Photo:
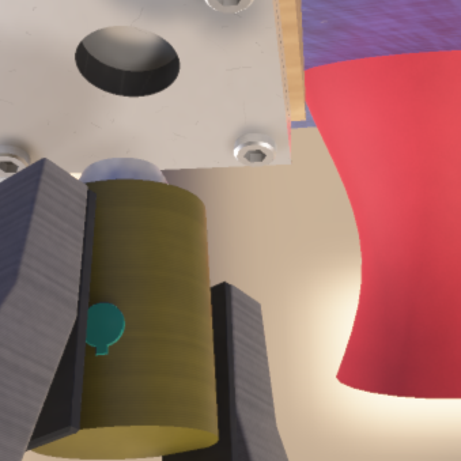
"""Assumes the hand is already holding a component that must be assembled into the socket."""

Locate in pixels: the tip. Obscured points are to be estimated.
(122, 174)

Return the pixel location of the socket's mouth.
(127, 63)

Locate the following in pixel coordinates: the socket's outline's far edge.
(123, 96)

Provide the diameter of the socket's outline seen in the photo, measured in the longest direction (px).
106 px

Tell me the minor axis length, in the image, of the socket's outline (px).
70 px

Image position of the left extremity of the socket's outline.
(75, 55)

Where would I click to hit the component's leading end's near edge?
(125, 157)

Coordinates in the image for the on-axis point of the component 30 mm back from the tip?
(123, 399)

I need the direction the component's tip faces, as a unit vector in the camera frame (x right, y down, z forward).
[-0.05, -0.88, 0.47]

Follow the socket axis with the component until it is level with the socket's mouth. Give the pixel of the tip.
(135, 71)

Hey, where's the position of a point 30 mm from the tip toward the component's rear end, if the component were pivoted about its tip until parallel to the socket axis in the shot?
(94, 385)

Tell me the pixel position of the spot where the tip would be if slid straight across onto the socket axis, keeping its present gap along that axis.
(113, 166)

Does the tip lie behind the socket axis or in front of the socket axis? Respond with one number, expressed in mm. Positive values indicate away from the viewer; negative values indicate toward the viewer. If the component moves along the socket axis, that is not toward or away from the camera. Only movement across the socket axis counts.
1.6

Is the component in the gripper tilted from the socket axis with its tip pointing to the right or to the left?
left

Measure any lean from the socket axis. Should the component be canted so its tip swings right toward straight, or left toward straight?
Right

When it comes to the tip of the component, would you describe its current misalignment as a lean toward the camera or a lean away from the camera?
Toward

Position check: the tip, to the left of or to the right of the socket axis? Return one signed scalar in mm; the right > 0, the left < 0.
1.3

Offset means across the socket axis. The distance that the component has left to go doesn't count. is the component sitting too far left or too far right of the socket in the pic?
too far right
